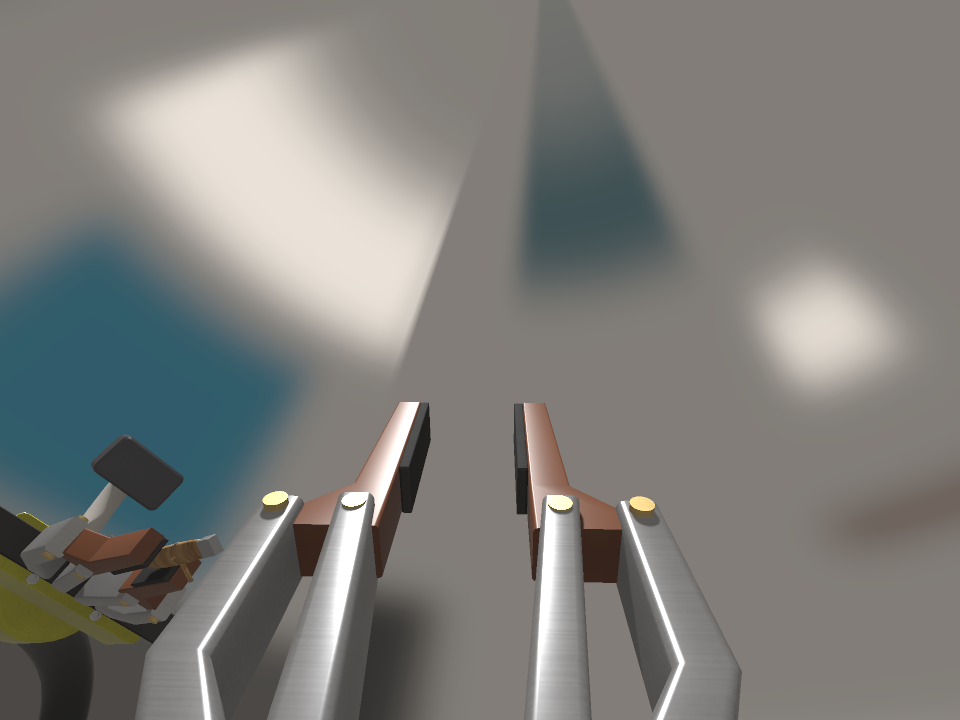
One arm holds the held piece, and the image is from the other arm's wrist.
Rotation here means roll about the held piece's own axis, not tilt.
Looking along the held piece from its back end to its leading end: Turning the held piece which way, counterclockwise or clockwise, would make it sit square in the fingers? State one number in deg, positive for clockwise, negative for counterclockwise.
25
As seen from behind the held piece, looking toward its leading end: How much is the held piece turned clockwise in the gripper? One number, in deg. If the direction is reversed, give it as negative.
-25
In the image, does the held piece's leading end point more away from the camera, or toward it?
toward
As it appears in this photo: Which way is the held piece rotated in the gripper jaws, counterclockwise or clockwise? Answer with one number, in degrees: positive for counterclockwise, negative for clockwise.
-25
